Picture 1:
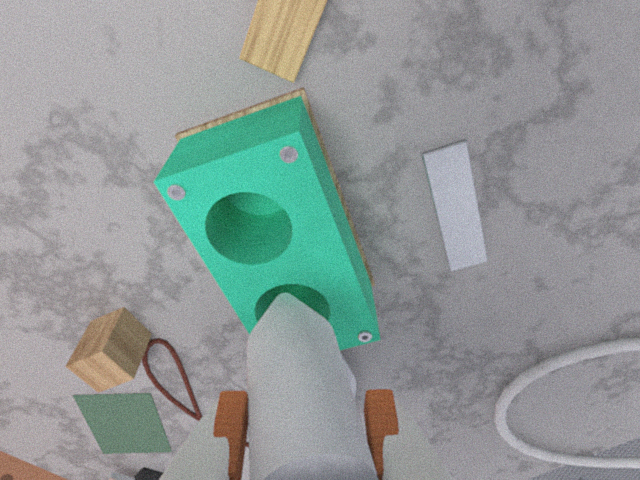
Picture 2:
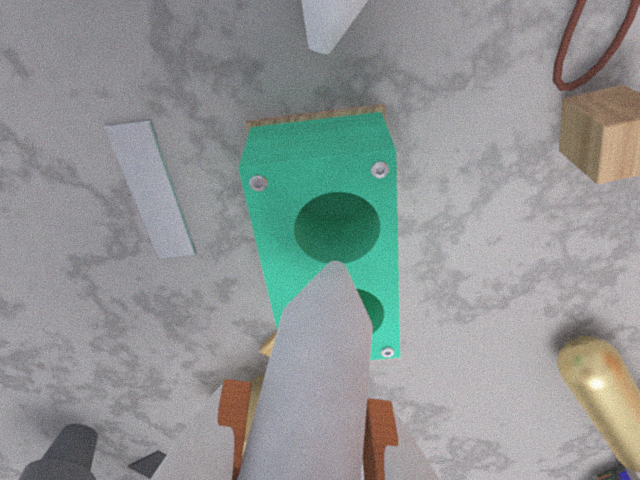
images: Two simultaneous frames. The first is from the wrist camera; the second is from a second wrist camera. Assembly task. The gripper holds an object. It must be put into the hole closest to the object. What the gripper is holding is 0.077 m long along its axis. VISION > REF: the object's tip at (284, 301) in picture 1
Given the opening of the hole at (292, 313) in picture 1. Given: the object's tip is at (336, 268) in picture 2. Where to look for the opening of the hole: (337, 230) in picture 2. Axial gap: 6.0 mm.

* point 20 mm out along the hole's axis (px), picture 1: (290, 352)
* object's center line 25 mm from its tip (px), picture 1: (291, 344)
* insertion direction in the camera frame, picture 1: [-0.02, -0.57, 0.82]
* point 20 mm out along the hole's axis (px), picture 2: (340, 265)
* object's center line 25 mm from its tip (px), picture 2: (326, 324)
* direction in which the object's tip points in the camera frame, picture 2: [0.15, -0.65, 0.75]
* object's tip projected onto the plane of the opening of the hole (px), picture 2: (335, 258)
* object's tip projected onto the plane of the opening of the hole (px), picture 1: (285, 290)

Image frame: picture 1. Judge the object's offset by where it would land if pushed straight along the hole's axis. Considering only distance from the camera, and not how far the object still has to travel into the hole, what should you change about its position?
Move it farther from the camera

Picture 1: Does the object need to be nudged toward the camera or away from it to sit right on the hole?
Away from it

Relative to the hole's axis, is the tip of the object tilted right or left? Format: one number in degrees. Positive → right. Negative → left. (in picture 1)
-7

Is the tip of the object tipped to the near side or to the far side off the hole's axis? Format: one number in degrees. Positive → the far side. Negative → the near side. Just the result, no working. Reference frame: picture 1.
+9

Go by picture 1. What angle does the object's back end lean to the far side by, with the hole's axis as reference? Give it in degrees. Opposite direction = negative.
-9

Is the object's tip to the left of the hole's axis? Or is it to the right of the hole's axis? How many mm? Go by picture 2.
1.4 mm left

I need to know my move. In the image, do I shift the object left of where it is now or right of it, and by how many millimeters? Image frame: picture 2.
Right of it, 1.4 mm
